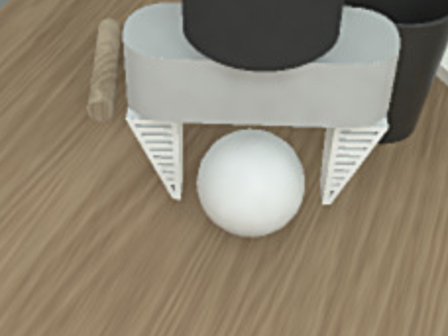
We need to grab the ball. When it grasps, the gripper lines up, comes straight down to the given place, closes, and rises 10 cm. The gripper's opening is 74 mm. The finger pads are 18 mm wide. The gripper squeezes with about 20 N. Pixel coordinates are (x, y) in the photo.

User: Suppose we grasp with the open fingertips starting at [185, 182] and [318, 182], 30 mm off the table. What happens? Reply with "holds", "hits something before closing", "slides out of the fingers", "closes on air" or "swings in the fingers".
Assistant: holds
